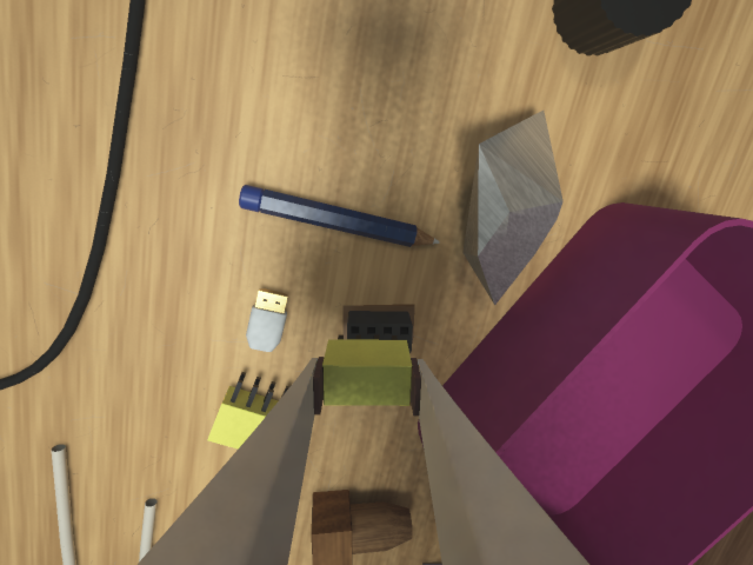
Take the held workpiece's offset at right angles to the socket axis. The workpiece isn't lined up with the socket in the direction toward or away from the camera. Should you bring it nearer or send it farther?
Farther
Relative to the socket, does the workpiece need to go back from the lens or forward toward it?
Back from the lens, 2 mm.
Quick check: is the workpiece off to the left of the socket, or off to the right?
It's off to the left.
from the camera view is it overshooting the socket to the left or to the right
to the left
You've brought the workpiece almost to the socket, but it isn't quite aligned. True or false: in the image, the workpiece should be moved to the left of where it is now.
False
